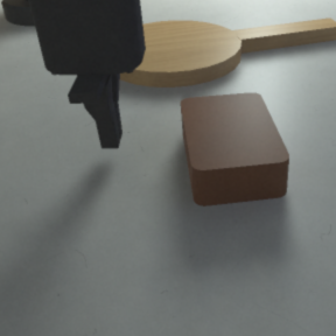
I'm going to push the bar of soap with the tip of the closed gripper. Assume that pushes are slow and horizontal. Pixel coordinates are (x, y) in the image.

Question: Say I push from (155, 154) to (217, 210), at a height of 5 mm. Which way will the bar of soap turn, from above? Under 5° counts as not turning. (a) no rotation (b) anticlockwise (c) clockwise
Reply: b
